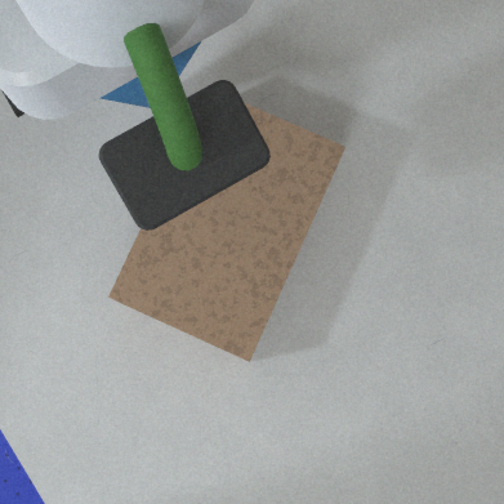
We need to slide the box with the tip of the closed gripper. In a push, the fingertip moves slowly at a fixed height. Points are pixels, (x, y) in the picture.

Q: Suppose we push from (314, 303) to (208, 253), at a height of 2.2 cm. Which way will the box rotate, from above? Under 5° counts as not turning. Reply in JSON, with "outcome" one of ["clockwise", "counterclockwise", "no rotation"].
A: {"outcome": "clockwise"}
